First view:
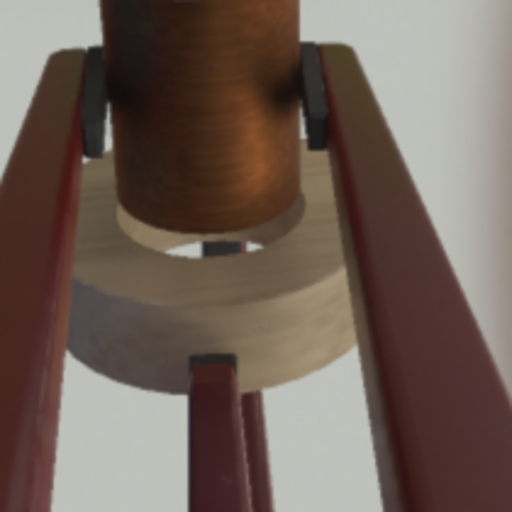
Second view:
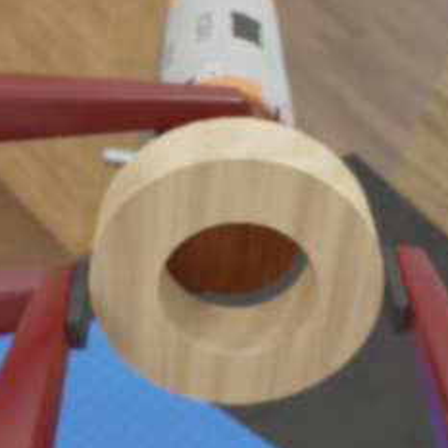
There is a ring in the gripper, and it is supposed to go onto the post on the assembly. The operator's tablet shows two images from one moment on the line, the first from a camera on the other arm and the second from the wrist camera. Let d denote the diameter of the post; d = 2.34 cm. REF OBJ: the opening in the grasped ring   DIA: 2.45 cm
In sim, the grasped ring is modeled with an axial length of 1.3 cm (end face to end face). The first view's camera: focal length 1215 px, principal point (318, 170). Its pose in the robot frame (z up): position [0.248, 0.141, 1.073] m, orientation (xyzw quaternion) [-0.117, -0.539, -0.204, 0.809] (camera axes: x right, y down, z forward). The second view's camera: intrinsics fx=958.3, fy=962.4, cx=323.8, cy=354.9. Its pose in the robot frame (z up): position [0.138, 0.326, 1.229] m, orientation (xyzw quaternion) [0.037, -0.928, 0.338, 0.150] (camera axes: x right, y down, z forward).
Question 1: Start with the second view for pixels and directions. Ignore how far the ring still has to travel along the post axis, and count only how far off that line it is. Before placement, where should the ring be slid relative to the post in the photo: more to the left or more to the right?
It should be slid more to the left.
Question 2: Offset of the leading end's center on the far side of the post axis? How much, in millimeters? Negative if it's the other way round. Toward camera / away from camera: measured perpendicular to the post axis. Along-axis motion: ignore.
0
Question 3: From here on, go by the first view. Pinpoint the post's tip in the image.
(209, 186)
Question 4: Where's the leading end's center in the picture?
(211, 205)
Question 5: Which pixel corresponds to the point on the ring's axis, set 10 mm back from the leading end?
(215, 269)
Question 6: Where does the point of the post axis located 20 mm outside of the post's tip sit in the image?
(216, 314)
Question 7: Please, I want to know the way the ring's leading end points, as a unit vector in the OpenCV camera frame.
[0.00, -0.87, -0.49]
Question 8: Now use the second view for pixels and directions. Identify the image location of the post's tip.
(230, 236)
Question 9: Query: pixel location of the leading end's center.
(236, 246)
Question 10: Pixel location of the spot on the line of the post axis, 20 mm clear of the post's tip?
(233, 306)
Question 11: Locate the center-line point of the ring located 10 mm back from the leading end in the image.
(238, 280)
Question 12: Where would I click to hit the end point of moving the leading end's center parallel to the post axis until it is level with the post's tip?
(235, 235)
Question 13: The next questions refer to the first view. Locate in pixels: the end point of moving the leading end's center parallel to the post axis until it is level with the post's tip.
(210, 182)
